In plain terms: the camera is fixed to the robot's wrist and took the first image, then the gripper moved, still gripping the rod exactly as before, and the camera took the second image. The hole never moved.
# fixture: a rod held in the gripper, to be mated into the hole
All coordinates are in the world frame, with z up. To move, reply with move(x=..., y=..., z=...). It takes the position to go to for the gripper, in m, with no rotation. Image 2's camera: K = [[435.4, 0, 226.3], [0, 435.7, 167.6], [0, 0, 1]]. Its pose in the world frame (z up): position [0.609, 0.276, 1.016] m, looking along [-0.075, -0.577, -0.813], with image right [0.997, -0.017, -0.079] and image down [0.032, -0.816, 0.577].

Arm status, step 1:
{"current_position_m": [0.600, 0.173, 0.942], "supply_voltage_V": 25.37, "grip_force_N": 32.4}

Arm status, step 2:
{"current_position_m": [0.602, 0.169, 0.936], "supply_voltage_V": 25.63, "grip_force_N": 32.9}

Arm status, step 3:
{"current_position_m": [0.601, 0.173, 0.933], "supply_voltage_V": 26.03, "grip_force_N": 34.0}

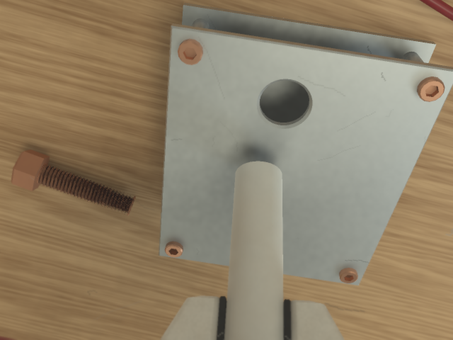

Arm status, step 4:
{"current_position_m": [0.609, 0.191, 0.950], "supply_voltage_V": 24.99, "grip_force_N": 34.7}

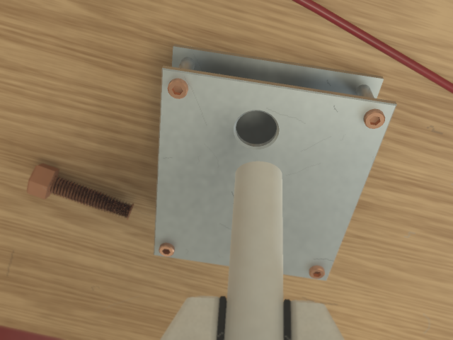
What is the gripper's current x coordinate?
0.609 m
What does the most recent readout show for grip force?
34.7 N
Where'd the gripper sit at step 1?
[0.600, 0.173, 0.942]
